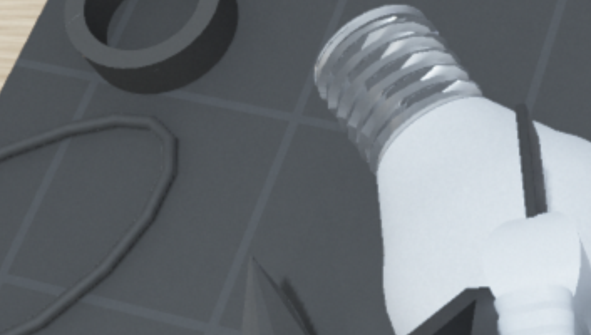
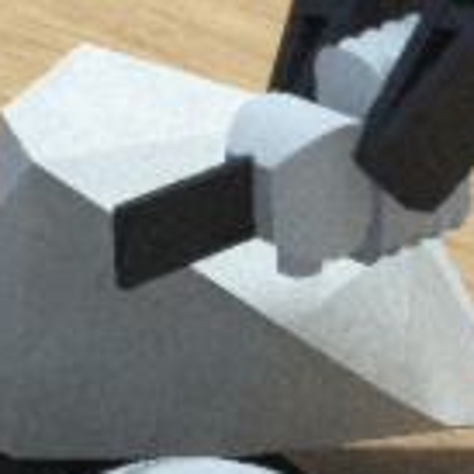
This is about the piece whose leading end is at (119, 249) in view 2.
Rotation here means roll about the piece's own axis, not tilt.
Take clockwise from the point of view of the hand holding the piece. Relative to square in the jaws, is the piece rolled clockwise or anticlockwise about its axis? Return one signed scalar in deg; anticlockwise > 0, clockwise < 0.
12
